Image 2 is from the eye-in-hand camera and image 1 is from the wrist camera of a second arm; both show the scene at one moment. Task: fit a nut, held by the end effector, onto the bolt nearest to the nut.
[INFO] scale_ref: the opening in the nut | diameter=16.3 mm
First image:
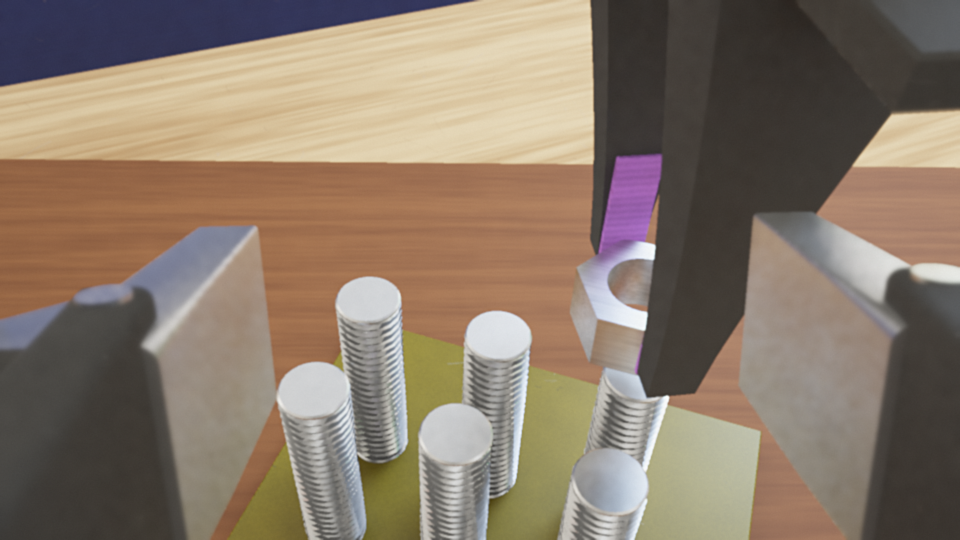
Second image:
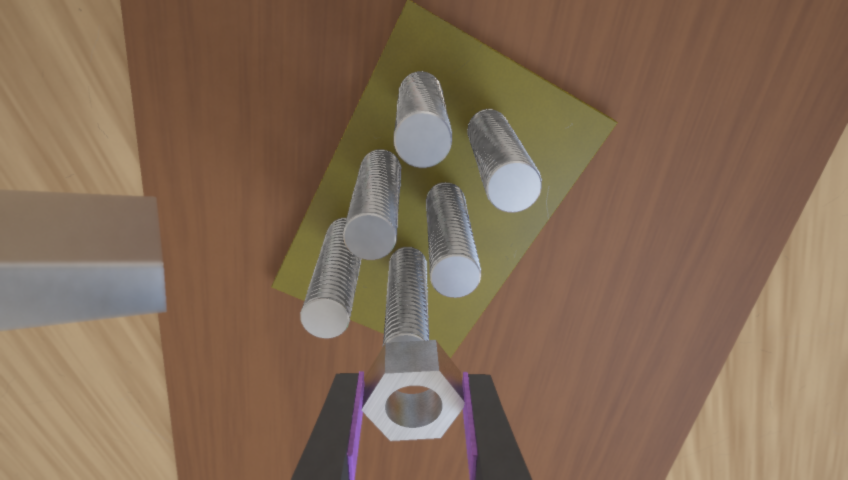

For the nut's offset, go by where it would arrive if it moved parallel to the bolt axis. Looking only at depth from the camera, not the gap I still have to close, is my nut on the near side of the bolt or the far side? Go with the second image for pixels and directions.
It's on the near side.
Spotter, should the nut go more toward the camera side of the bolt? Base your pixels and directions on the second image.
No
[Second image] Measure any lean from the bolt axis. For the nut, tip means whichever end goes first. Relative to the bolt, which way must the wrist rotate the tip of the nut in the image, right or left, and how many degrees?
Right, 2 degrees
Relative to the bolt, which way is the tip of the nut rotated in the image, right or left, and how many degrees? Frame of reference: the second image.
Left, 2 degrees
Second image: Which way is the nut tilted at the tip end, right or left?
Left
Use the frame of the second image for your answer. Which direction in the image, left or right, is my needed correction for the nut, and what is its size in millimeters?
Left, 2.2 mm
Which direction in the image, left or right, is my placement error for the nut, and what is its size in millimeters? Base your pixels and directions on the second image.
Right, 2.2 mm
